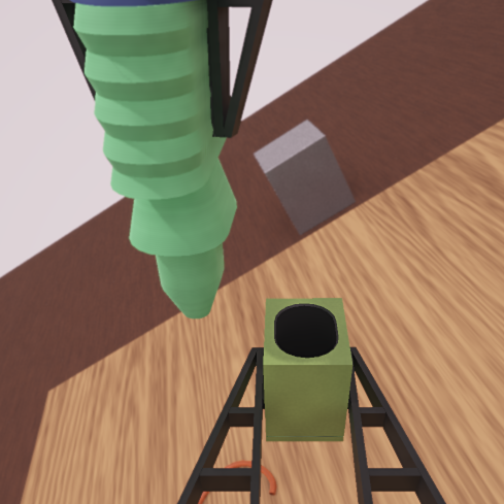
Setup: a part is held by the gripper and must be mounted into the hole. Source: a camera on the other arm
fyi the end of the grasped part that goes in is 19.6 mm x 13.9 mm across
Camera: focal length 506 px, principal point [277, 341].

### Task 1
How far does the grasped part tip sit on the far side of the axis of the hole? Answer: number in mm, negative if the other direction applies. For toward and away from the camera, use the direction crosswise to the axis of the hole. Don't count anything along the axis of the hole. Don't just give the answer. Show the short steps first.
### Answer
Leading end at [198, 307], hole at [305, 328]
Gap along the axis ≈ 2.7 mm
Pushed straight in, it lands at [199, 315]
Its miss has a component of 18.4 px away from the camera
Scale that way ≈ 2.45 px/mm
Offset = 18.4 / 2.45 = 7.5 mm
Final answer: 7.5
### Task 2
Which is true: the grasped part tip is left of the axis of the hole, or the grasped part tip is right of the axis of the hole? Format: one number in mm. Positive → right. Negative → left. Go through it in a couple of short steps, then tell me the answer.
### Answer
Leading end at [198, 307], hole at [305, 328]
Gap along the axis ≈ 2.7 mm
Pushed straight in, it lands at [199, 315]
Its miss has a component of 105.7 px left
Scale that way ≈ 3.96 px/mm
Offset = 105.7 / 3.96 = 26.7 mm
Final answer: -26.7
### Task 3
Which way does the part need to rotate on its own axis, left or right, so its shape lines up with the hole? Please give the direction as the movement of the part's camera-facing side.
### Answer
right
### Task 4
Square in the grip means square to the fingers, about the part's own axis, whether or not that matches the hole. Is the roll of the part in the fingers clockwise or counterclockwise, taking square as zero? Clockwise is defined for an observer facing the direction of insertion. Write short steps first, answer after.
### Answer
Across its leading end, its midline runs from [184, 307] to [211, 308]
Square in the fingers, that would run from [185, 305] to [210, 309]
So it's rolled about 9° counterclockwise
Final answer: counterclockwise
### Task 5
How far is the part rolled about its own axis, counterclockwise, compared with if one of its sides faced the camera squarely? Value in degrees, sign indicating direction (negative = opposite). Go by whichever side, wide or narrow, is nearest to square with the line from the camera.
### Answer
-16
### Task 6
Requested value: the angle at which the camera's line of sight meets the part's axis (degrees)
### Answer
54°
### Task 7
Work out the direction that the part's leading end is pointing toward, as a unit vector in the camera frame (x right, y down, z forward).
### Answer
[0.01, 0.76, 0.65]
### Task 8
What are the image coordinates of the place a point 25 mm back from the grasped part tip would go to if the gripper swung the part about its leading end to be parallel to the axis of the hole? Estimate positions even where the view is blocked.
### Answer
[185, 217]
